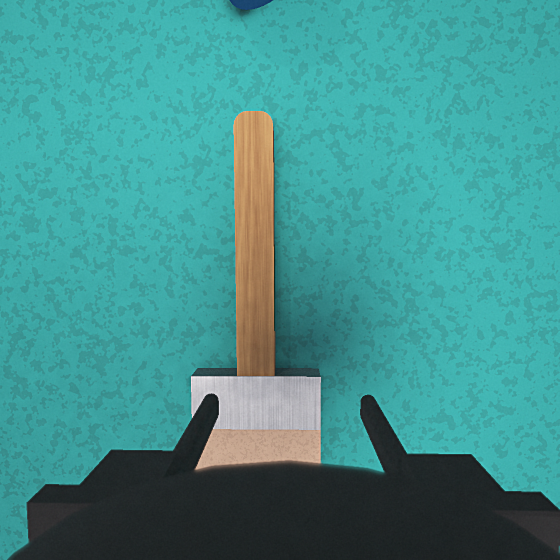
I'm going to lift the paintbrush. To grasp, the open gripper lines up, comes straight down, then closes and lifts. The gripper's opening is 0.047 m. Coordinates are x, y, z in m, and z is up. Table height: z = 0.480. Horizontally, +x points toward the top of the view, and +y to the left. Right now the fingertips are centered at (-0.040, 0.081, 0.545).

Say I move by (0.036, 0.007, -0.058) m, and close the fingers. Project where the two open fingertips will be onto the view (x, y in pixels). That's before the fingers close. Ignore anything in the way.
(227, 284) and (324, 284)

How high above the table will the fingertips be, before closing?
0.007 m

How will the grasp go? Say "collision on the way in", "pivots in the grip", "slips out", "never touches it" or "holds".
holds

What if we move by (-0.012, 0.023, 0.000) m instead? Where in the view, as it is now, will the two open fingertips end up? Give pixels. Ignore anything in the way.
(151, 441) and (290, 443)

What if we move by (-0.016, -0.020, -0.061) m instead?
(282, 388) and (377, 389)

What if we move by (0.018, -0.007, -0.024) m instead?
(247, 337) and (366, 337)
